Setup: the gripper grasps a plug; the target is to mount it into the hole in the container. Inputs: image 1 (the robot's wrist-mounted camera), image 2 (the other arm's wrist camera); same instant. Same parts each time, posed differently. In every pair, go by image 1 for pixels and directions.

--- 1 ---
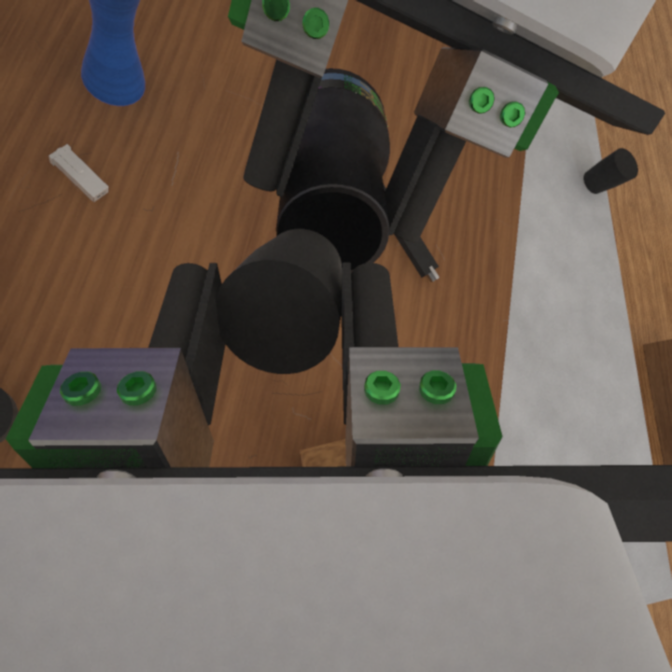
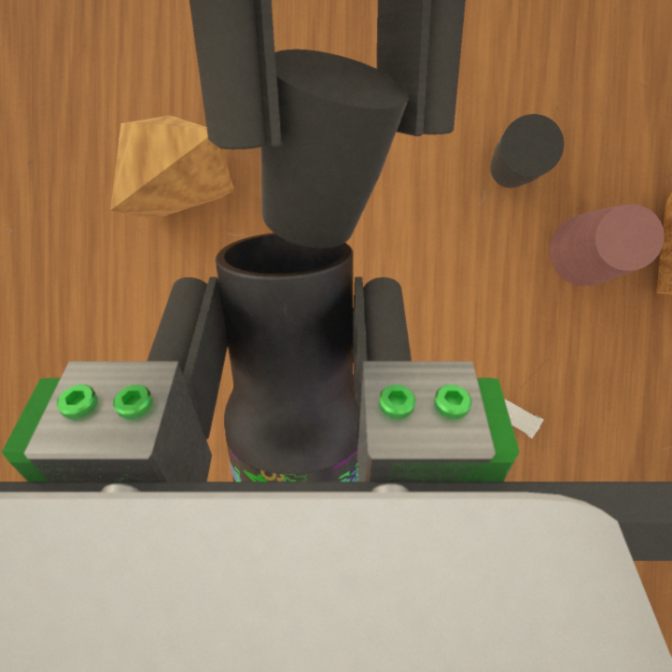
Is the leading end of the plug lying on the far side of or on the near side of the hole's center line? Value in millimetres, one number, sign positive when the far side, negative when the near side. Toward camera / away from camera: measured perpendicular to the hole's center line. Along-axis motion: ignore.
7.5
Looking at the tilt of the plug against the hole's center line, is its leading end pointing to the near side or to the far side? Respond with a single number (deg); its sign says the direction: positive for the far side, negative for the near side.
20
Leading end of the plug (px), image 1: (302, 268)
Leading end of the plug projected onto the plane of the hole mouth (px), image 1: (302, 258)
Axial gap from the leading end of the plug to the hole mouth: 3.8 mm

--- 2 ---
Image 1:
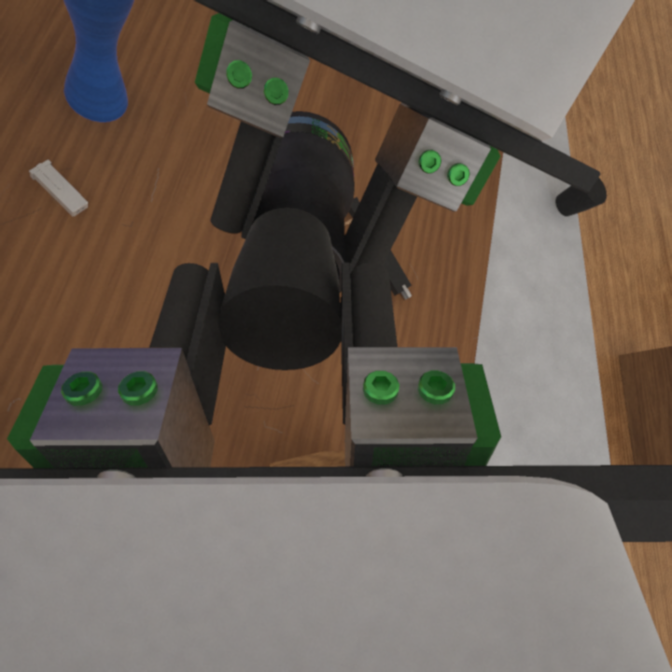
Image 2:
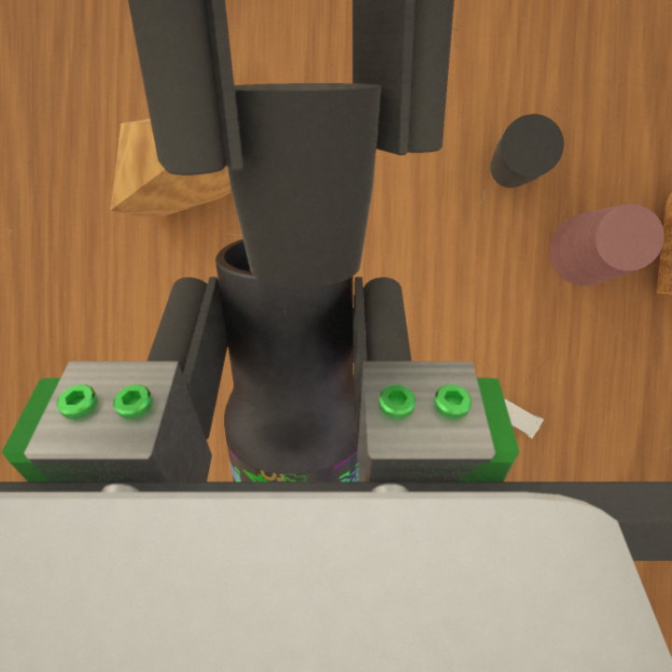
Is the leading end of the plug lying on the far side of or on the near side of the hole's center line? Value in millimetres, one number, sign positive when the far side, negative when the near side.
-11.4
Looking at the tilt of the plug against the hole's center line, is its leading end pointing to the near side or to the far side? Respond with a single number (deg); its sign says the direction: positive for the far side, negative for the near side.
1
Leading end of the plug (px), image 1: (289, 243)
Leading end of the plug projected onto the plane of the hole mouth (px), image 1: (289, 241)
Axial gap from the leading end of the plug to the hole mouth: 0.9 mm

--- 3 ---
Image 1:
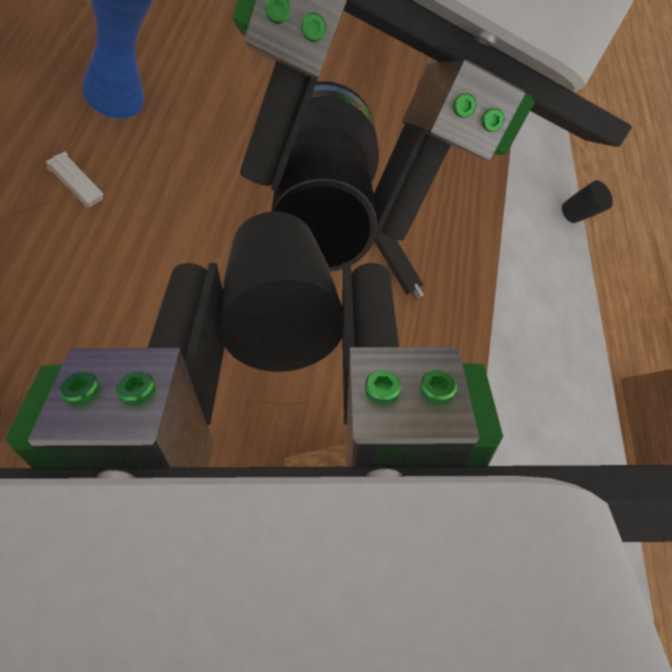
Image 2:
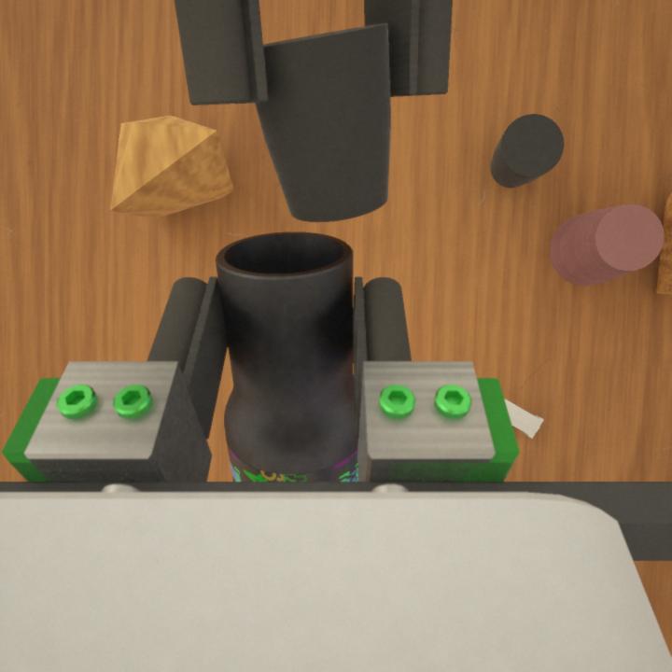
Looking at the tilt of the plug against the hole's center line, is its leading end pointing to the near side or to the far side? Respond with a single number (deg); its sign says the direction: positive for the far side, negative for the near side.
1
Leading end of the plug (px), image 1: (273, 248)
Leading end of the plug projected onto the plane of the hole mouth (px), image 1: (276, 229)
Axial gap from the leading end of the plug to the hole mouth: 8.3 mm

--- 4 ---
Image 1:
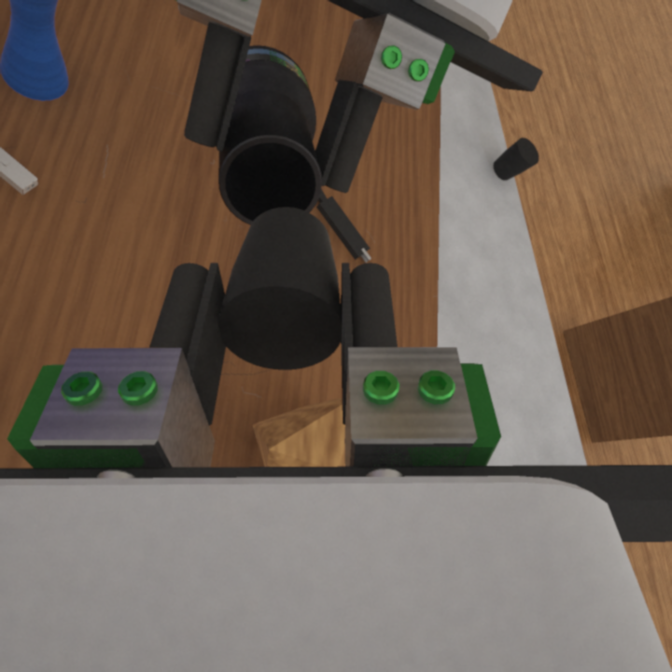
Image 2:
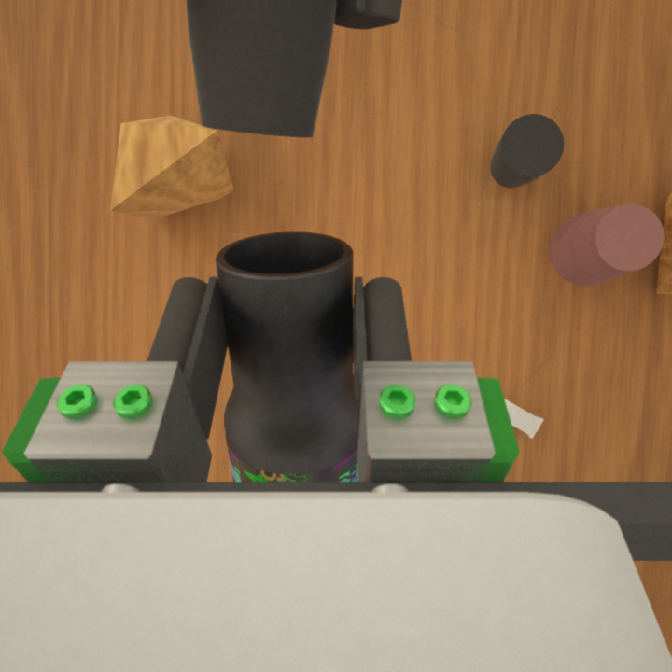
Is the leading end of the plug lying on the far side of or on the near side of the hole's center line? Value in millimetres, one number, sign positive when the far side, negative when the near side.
2.5
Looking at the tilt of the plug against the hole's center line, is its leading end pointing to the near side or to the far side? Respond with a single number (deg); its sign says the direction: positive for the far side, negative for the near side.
-1
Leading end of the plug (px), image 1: (288, 242)
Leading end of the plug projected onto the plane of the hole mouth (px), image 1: (281, 193)
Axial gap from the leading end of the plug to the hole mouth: 22.8 mm
